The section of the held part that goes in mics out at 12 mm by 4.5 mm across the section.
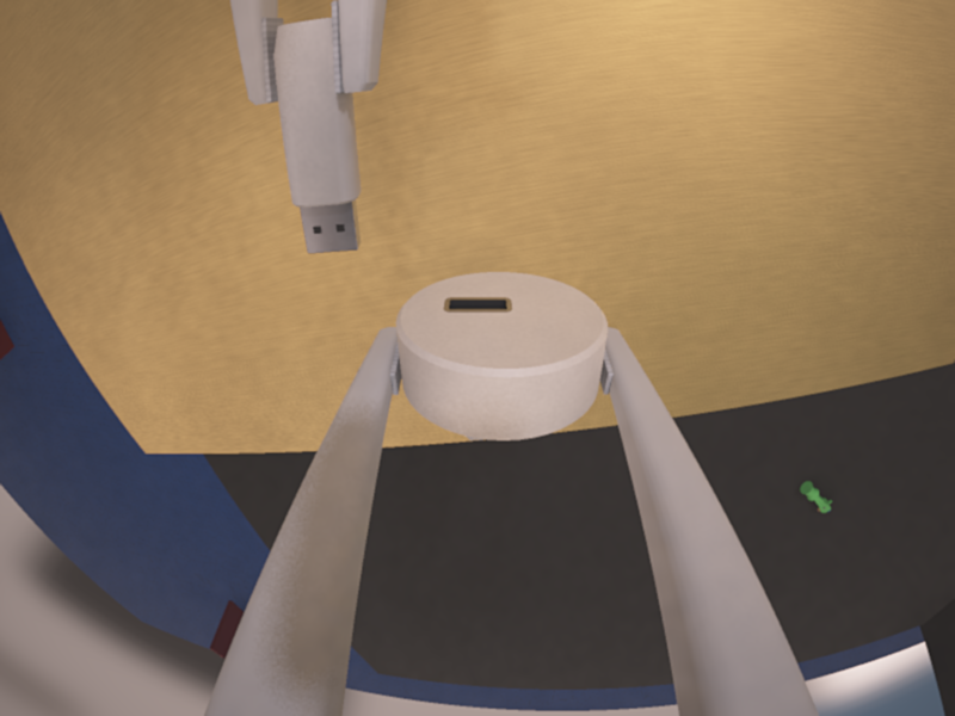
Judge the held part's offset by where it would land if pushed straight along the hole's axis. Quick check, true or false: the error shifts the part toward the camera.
False

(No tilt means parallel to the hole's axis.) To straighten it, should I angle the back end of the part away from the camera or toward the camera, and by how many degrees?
Away from the camera, 4 degrees

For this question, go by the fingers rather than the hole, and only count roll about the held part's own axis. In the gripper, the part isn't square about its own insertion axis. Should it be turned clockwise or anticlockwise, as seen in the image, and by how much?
clockwise, 18°

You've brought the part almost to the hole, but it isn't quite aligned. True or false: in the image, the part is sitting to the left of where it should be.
True

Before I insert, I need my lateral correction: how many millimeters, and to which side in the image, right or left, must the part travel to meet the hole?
31 mm, right

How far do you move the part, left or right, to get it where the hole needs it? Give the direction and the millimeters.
31 mm right

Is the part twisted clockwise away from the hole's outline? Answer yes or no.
No
